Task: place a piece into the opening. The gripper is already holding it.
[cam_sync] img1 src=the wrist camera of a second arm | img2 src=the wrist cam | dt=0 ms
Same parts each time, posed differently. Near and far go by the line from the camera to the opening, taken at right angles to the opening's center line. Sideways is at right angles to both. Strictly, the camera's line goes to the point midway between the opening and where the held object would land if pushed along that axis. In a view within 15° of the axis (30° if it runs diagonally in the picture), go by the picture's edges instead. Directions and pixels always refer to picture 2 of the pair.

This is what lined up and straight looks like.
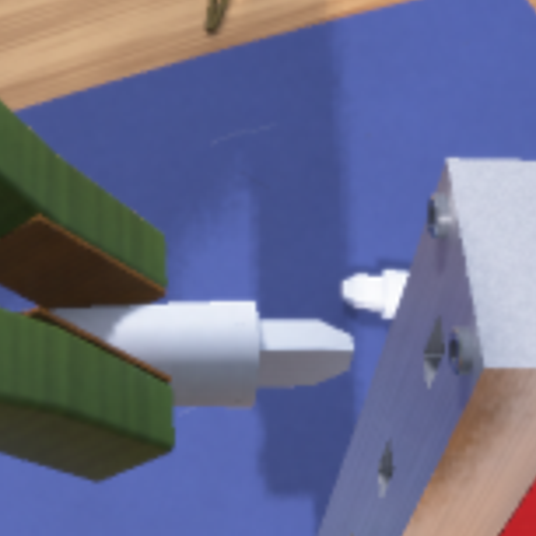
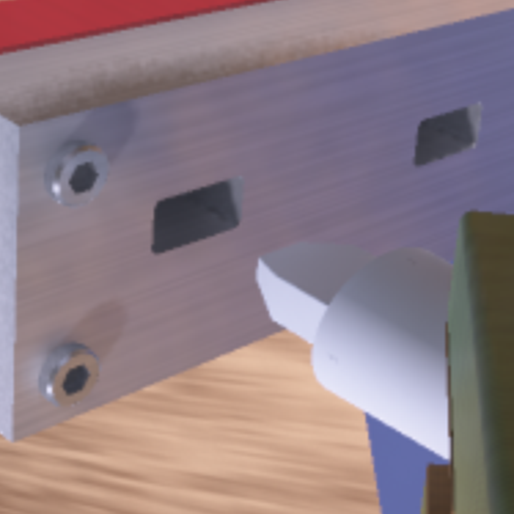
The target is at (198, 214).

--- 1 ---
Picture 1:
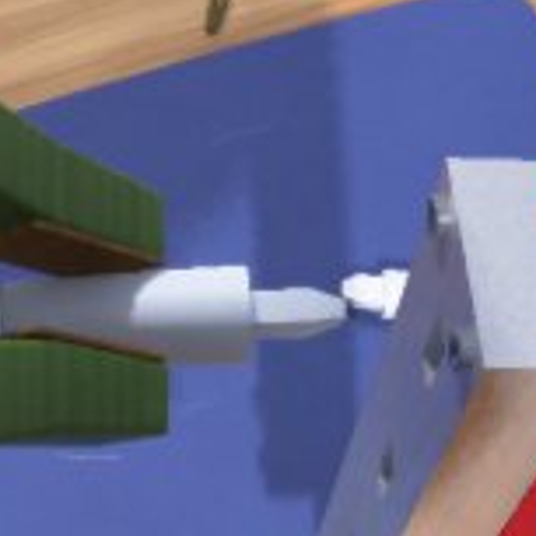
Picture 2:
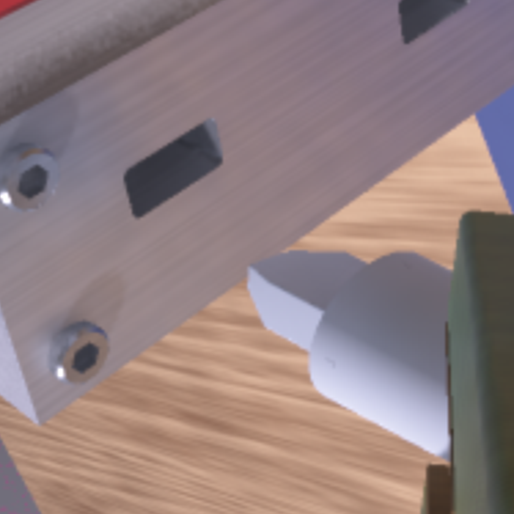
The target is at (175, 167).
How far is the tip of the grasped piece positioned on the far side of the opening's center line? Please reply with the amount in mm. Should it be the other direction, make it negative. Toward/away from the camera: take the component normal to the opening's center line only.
5.2
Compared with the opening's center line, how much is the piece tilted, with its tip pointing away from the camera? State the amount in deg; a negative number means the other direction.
-1
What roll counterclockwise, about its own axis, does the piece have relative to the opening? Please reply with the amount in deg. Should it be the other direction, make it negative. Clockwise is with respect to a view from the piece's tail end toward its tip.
-19
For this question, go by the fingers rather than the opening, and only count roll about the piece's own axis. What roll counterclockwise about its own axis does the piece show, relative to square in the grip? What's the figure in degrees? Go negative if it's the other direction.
-2
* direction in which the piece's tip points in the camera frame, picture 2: [-0.76, -0.28, 0.59]

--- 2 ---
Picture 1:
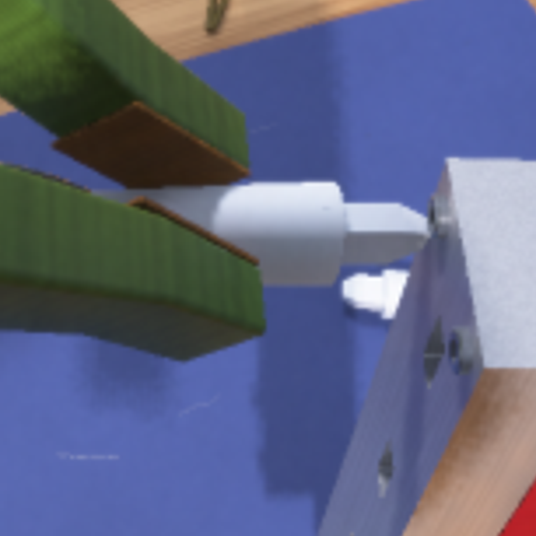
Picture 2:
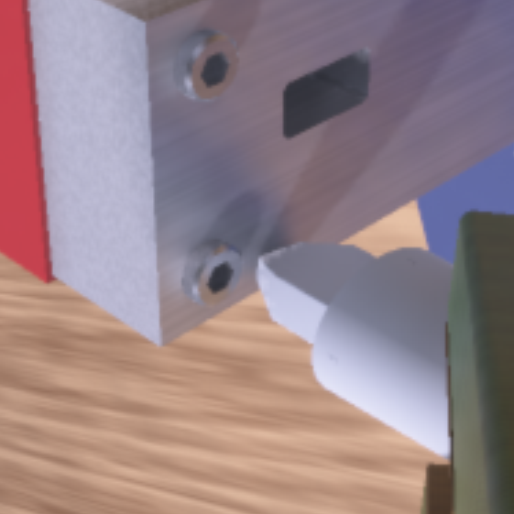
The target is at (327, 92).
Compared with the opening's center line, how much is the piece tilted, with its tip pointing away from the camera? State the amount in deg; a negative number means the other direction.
3
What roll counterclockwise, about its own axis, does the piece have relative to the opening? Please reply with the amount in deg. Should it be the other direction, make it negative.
-8
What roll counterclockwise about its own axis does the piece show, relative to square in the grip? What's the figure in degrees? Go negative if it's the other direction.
0
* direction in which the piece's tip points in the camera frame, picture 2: [-0.73, -0.30, 0.61]

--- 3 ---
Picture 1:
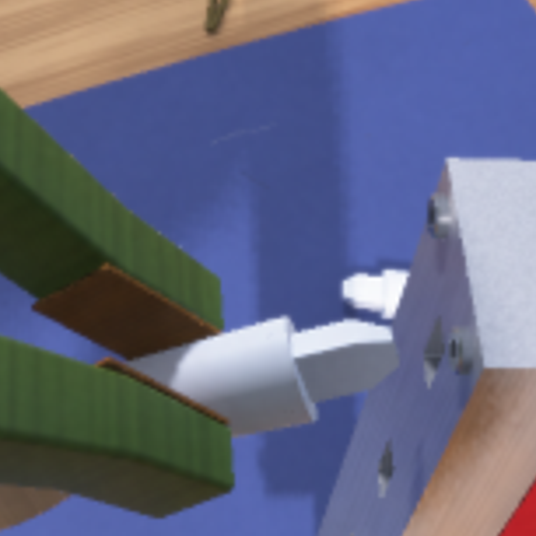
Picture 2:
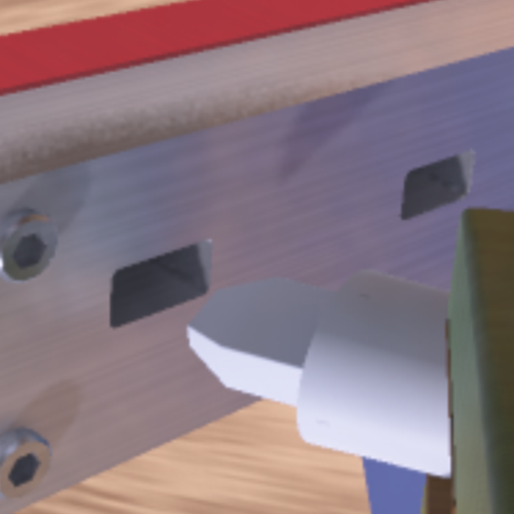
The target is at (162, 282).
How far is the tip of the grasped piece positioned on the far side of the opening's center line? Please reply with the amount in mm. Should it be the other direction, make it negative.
1.5
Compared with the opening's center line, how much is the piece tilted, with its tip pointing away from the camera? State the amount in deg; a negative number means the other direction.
-13
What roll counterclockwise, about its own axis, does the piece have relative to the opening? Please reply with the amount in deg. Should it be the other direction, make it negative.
14
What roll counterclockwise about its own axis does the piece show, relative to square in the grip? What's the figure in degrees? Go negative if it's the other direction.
13
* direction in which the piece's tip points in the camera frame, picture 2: [-0.92, -0.17, 0.35]
